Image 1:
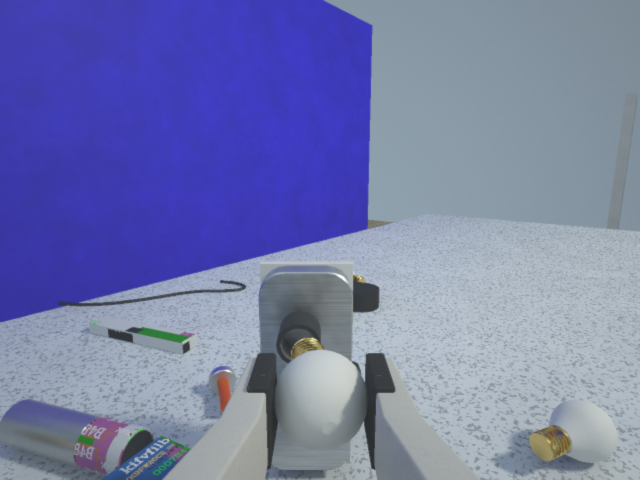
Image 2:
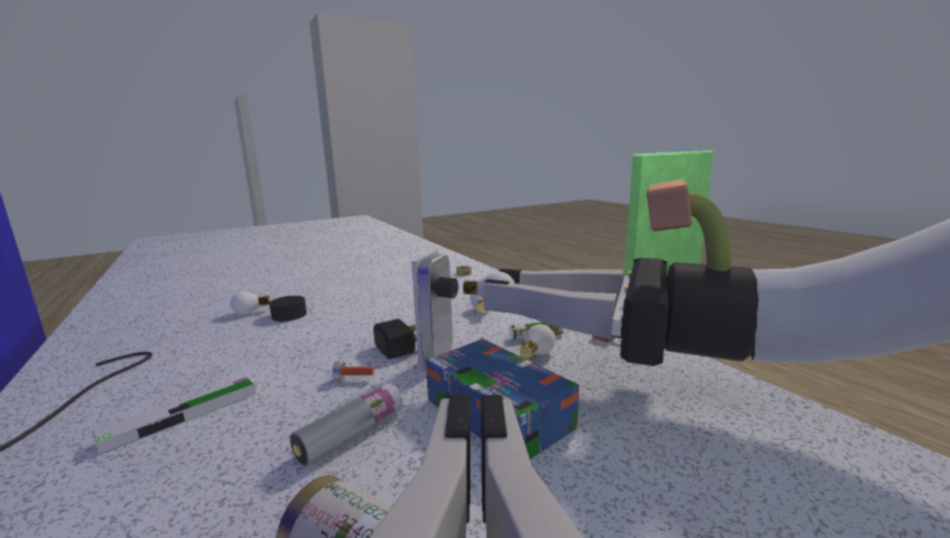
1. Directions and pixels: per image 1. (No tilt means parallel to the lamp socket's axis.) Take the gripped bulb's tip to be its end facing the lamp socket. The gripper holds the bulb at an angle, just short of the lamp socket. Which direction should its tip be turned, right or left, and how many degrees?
Right, 10 degrees
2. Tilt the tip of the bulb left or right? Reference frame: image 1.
Right
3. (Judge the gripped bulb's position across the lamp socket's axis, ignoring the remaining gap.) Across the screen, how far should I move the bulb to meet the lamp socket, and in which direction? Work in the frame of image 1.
3.3 mm to the left
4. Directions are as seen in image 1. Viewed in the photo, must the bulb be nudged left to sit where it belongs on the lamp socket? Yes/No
Yes
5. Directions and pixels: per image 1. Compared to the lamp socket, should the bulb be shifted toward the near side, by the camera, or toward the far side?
Toward the far side, 0.9 mm.
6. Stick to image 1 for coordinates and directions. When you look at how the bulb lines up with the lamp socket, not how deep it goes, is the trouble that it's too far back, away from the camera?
No
